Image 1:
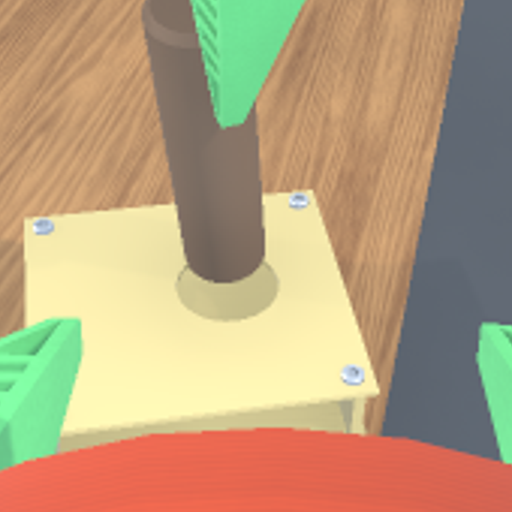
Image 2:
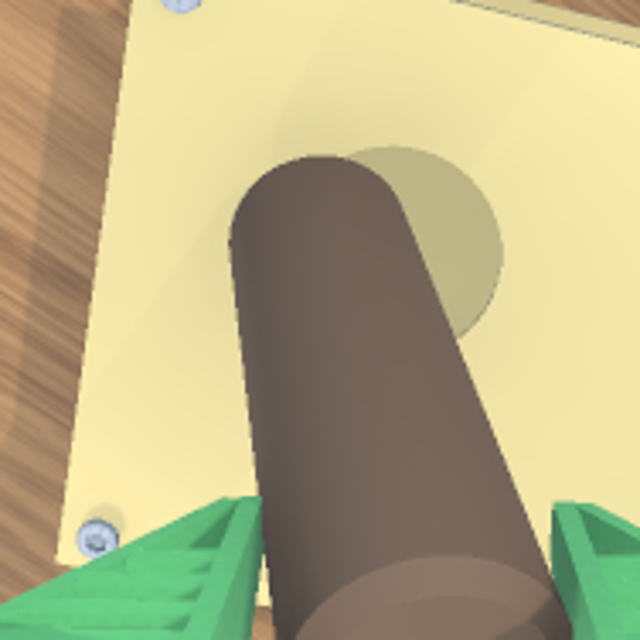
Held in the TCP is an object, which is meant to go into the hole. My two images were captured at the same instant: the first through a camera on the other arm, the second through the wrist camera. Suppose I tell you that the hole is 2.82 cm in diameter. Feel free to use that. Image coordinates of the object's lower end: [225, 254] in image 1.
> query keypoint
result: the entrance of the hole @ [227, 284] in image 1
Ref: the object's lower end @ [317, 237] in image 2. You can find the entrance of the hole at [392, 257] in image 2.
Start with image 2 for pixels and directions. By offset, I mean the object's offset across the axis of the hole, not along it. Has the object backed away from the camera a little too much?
No
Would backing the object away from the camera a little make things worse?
No
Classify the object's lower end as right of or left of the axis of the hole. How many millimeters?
Left, 9.8 mm
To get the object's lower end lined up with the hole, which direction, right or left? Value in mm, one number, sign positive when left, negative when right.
-9.8
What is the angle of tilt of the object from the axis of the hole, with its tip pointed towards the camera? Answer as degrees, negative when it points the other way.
6
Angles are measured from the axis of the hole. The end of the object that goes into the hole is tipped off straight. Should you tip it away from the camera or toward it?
away
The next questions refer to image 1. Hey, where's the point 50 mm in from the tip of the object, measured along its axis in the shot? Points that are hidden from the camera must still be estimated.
[210, 128]
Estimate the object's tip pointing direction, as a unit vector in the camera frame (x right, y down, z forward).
[0.03, 0.53, 0.84]
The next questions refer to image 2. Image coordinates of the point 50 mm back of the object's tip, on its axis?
[369, 440]
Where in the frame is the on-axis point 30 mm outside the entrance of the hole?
[387, 335]
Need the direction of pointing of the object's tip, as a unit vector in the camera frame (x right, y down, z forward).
[-0.15, -0.55, 0.82]
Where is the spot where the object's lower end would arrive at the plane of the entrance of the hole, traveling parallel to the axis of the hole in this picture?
[319, 232]
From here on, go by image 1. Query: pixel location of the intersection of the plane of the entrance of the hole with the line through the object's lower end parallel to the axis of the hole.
[225, 260]
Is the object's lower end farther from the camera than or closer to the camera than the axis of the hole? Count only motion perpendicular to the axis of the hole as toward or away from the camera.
Farther
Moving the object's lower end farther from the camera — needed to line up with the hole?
No
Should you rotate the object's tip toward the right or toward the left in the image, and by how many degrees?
Toward the left, 4°
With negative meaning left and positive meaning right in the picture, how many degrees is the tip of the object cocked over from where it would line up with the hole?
4°
